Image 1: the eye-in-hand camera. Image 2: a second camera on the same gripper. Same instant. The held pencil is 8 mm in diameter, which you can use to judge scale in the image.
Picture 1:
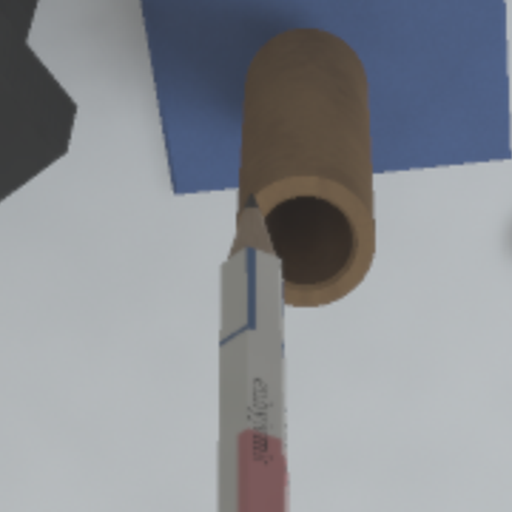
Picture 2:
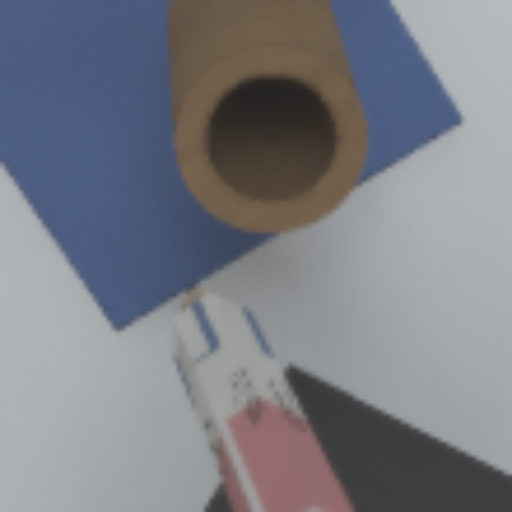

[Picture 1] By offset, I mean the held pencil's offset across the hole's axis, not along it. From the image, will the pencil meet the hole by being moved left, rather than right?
No
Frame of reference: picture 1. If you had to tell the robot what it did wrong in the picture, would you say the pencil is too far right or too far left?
I'd say it's too far left.
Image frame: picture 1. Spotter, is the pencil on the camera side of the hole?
Yes
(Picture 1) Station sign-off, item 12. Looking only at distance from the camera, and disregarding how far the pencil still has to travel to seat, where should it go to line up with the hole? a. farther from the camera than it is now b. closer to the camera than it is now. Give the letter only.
a
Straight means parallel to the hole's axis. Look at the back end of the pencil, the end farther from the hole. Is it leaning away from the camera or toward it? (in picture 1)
Away
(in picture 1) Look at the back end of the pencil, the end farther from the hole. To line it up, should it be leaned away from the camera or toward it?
Toward it
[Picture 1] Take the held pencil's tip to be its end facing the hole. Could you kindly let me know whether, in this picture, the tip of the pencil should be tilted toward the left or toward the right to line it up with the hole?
The tip should be tilted toward the right.
